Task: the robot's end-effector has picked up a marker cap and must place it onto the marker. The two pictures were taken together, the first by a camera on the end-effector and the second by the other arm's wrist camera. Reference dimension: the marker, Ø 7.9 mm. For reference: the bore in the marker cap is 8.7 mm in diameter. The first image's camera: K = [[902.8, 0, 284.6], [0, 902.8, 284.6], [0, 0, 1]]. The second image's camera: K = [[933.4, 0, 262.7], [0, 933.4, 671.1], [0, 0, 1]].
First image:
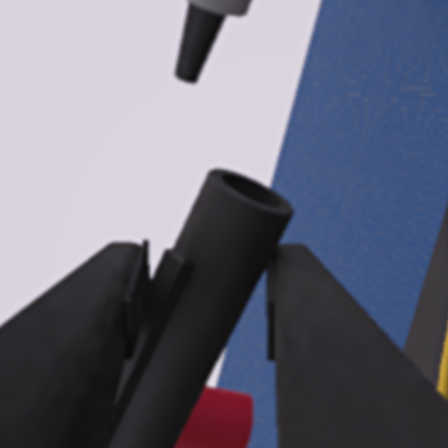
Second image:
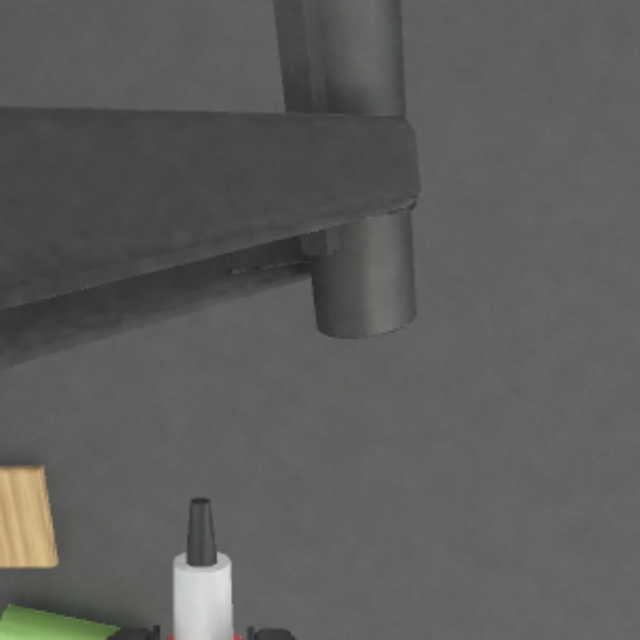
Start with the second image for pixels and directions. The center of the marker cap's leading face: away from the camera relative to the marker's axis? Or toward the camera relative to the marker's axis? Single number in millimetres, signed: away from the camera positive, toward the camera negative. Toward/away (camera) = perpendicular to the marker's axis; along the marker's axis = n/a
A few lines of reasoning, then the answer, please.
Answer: The second image: leading end at (366, 322), marker at (200, 501)
The first image: leading end at (252, 190), marker at (185, 78)
Let g be the gap along the axis, d the offset away from the second image's camera, and s the offset to the right in the second image
s ≈ 19.6 mm
In the second image it looks 21.2 mm out along the axis: 0.94 g + 0.34 d - 0.03 s = 21.2
In the first image it looks 12.2 mm across the axis (right is positive): 1.0 d - 0.07 s = 12.2
Solving: g = 18.3 mm, d = 13.6 mm
Answer: 13.6
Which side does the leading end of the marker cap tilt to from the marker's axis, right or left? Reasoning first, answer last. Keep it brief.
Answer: Leading end at (366, 322)
30 mm back along its center line: (342, 28)
If it were straight, that would be at (385, 25)
The difference has a component of 44.7 px left
At about 9.56 px/mm, that's 44.7 / 9.56 = 4.7 mm
Its tail end leans asin(4.7 / 30) = 9° that way, so its leading end points right
Answer: Right
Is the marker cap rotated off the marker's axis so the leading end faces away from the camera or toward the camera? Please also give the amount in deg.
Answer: Away, 7°
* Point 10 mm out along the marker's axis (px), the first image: (156, 168)
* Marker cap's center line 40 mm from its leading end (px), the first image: (131, 437)
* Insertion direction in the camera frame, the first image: [0.35, -0.80, -0.49]
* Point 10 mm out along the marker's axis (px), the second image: (198, 417)
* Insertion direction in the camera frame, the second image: [-0.01, 0.86, 0.50]
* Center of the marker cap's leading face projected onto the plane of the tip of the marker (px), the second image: (357, 468)
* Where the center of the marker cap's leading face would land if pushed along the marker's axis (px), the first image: (303, 57)
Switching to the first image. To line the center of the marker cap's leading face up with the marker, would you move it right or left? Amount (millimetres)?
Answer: Left, 10.9 mm
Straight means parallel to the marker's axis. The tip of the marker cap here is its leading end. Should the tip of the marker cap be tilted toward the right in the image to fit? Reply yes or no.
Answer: no
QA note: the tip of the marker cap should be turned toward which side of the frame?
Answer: Left
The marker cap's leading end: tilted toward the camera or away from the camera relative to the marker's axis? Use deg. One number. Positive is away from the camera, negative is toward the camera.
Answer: 10
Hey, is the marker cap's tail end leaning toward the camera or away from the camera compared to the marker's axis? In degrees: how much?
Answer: Toward, 10°
